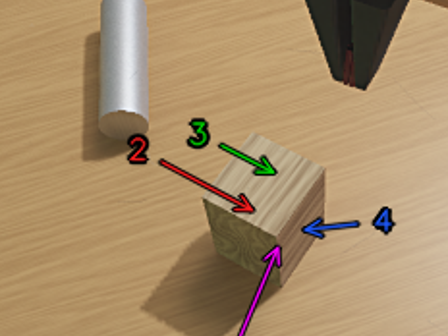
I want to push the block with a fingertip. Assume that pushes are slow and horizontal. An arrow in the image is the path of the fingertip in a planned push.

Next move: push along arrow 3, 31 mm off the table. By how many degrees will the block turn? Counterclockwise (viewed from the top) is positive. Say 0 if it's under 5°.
-28
